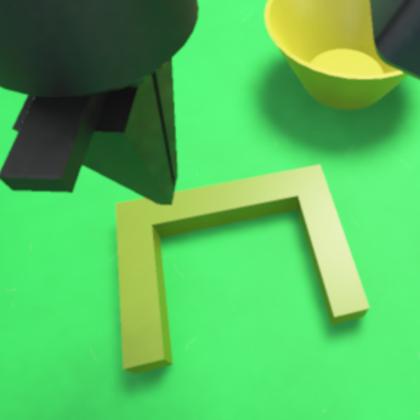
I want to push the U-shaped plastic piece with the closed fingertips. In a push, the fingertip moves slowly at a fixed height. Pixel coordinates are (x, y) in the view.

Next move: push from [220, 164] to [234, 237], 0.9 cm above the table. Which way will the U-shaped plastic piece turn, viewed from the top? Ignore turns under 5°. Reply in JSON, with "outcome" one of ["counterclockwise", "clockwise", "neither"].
{"outcome": "neither"}

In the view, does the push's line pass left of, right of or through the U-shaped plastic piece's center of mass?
Through it

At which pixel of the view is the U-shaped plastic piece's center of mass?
[233, 240]

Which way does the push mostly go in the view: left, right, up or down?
down
